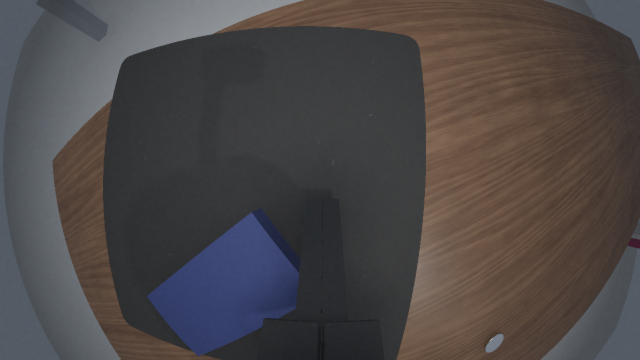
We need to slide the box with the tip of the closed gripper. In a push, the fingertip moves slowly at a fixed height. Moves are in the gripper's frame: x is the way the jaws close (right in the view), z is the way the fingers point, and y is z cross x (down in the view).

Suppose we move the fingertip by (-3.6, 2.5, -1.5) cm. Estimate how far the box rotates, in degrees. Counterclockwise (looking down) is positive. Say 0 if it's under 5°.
0

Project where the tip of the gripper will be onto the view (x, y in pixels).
(267, 250)
